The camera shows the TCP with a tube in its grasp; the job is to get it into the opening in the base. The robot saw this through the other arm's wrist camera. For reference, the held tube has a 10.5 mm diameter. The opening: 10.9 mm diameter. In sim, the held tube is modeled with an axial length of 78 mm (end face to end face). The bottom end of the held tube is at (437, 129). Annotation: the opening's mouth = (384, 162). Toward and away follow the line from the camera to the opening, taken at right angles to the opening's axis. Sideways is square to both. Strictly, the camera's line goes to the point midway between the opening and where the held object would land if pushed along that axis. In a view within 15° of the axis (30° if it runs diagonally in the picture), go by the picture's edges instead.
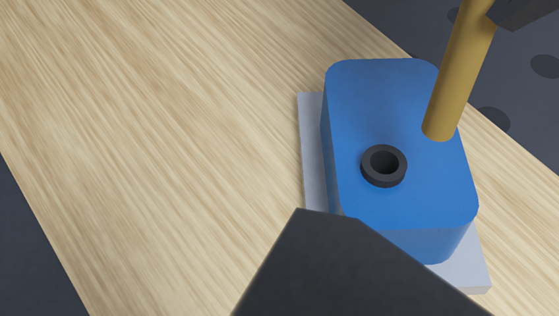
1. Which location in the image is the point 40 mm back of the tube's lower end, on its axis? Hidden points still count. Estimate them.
(472, 32)
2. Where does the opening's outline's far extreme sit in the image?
(388, 151)
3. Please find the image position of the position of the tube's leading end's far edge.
(440, 117)
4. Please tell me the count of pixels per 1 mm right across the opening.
2.7
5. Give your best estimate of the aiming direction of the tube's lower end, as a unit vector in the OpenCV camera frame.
[-0.01, 0.61, 0.79]
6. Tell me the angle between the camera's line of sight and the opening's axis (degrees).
36°
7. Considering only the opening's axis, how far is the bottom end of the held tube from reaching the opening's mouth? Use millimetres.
29.0 mm
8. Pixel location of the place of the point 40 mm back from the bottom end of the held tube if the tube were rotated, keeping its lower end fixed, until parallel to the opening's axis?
(474, 35)
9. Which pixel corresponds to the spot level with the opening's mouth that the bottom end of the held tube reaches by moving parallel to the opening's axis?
(418, 178)
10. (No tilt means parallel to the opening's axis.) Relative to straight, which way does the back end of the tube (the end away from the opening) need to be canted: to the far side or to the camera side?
Camera side
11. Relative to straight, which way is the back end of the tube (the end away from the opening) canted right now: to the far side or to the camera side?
Far side
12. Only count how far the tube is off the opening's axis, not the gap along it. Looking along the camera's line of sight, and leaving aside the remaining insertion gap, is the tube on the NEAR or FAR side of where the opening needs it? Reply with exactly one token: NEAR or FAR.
NEAR
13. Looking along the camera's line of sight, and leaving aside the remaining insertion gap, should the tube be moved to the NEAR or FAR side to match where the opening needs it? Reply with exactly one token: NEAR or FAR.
FAR
